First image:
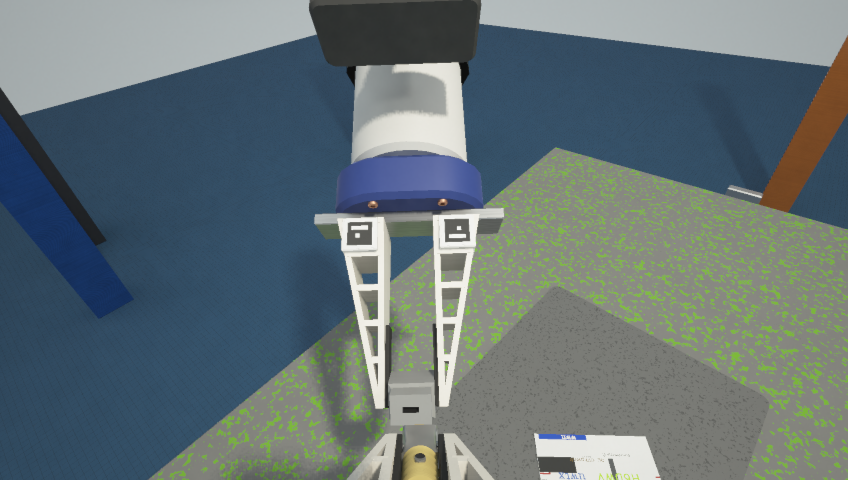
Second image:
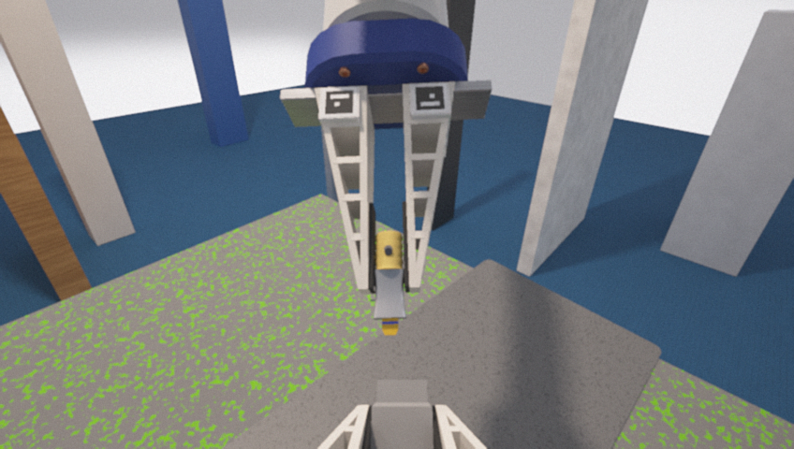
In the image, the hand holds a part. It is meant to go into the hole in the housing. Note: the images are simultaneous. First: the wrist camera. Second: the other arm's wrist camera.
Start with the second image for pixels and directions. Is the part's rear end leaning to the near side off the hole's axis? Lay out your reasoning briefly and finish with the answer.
Leading end at (390, 335)
30 mm back along its center line: (389, 258)
If it were straight, that would be at (391, 259)
The difference has a component of 0.8 px to the near side
At about 0.74 px/mm, that's 0.8 / 0.74 = 1.1 mm
Its rear end leans asin(1.1 / 30) = 2° that way, so its leading end points to the far side
Answer: yes
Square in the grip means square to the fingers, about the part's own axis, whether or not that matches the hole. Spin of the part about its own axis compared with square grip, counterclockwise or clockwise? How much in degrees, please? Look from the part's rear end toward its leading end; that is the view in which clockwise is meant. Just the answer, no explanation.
0 deg
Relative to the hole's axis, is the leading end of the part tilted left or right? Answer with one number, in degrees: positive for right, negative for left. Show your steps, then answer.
Leading end at (390, 335)
30 mm back along its center line: (389, 258)
If it were straight, that would be at (391, 259)
The difference has a component of 1.9 px left
At about 2.45 px/mm, that's 1.9 / 2.45 = 0.8 mm
Its rear end leans asin(0.8 / 30) = 2° that way, so its leading end points right
Answer: 2
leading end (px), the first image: (420, 425)
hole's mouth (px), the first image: (410, 409)
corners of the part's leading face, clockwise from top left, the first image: (414, 424), (425, 424), (425, 427), (414, 427)
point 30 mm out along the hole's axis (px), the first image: (406, 450)
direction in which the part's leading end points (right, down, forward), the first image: [-0.02, 0.00, 1.00]
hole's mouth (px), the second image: (402, 380)
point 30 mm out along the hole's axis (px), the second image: (402, 297)
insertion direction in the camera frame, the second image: [0.00, 0.92, -0.40]
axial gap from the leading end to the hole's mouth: 15.6 mm
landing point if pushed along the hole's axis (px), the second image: (389, 380)
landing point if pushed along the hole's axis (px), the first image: (421, 406)
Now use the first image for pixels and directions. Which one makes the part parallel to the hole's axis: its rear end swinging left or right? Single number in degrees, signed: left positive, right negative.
1
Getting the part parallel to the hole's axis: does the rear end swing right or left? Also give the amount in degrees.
left, 1 deg
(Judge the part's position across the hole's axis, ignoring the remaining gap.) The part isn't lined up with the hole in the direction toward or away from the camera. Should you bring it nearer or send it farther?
Farther
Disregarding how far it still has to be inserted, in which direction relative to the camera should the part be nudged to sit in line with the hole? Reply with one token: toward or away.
away
